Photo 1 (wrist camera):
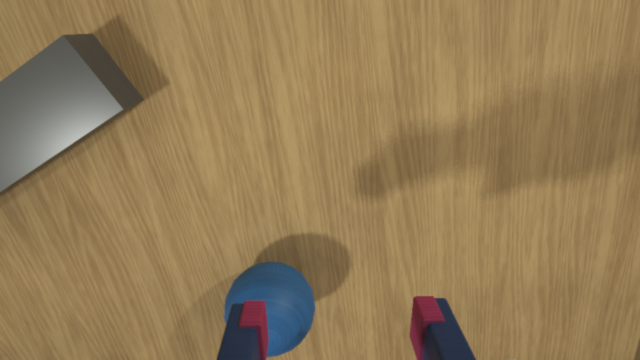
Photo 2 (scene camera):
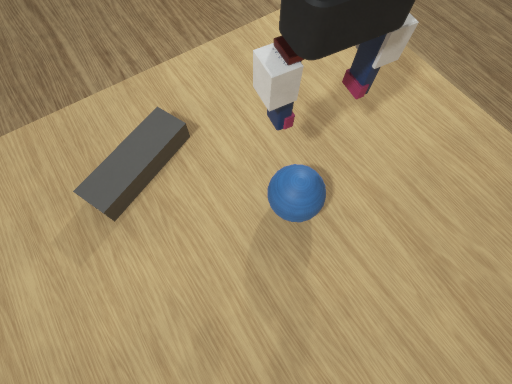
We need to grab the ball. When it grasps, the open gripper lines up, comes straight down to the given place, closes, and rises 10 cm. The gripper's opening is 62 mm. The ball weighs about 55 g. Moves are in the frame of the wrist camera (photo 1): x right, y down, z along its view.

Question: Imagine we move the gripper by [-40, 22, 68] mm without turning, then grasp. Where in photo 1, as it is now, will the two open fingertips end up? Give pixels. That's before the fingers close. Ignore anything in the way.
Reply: [218, 314] and [319, 311]

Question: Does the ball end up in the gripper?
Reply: Yes.
